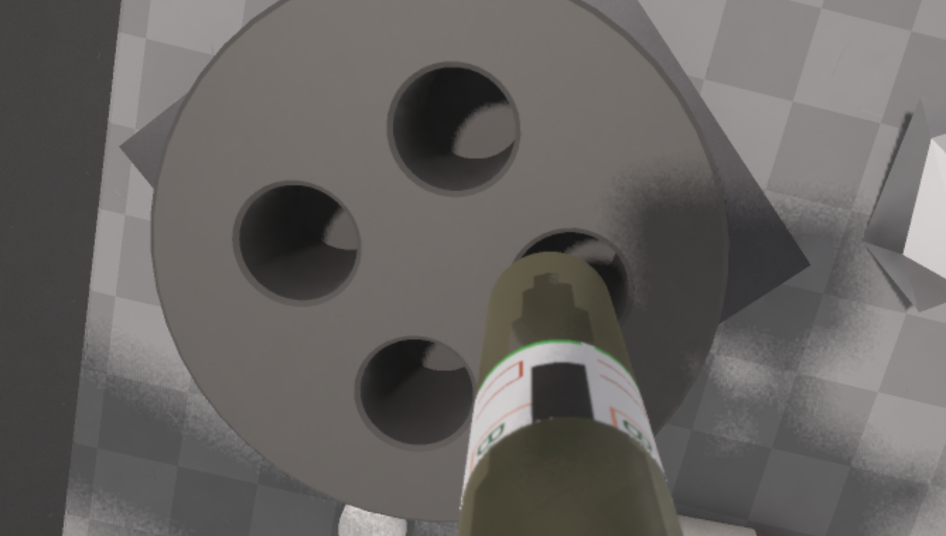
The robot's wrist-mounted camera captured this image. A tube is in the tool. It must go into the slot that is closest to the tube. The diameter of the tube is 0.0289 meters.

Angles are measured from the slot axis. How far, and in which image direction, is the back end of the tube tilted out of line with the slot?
2° to the right
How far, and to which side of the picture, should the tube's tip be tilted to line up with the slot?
2° to the right
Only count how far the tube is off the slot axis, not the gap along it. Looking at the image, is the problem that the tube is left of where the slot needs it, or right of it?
It's left of it.
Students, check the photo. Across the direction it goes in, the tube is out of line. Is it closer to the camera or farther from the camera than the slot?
Closer
